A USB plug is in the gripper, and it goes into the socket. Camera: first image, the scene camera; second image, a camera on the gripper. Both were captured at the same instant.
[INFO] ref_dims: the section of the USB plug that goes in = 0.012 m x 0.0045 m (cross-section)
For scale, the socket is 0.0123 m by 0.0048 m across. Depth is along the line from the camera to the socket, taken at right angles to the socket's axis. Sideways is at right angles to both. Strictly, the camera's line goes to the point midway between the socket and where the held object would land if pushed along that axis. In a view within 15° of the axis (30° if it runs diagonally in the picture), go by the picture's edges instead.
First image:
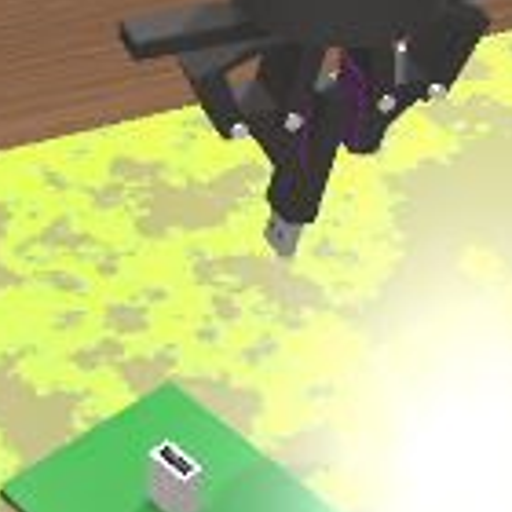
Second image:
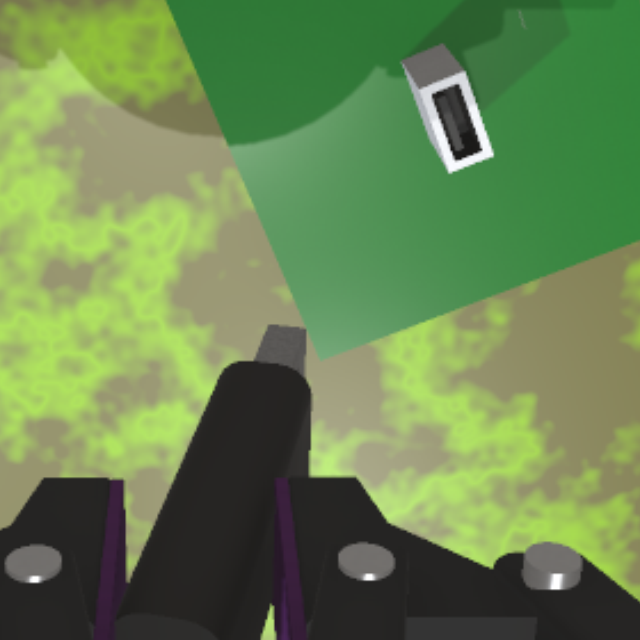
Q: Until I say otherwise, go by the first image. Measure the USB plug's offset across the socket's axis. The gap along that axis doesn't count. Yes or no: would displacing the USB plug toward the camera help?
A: Yes
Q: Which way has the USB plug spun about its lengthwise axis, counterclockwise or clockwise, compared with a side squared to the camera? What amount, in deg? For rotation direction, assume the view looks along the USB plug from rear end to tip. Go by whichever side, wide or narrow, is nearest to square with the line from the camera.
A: Hard to tell from this view: somewhere between 8° counterclockwise and 38° counterclockwise. I'd look again from closer, or from another side.
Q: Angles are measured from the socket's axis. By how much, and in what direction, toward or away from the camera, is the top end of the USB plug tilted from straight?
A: 13° away from the camera
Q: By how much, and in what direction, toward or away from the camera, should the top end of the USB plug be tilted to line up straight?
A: 13° toward the camera
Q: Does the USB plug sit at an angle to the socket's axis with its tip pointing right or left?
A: left
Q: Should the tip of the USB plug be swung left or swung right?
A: It should be swung right.
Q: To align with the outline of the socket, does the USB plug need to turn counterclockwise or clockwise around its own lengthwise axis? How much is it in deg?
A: counterclockwise, 23°
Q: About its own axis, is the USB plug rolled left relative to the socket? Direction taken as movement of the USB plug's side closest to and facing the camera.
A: yes
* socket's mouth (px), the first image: [175, 460]
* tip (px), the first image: [277, 247]
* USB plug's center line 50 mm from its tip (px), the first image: [326, 90]
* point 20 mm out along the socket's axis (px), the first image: [178, 414]
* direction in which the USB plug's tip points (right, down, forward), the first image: [-0.16, 0.86, 0.49]
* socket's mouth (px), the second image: [456, 122]
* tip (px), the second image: [286, 368]
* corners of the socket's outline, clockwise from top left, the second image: [430, 94], [458, 82], [482, 151], [454, 162]
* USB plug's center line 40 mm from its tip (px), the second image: [202, 600]
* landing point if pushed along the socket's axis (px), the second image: [260, 183]
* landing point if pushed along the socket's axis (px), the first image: [259, 415]
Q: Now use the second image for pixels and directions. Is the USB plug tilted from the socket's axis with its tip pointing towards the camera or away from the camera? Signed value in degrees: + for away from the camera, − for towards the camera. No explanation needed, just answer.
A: -1
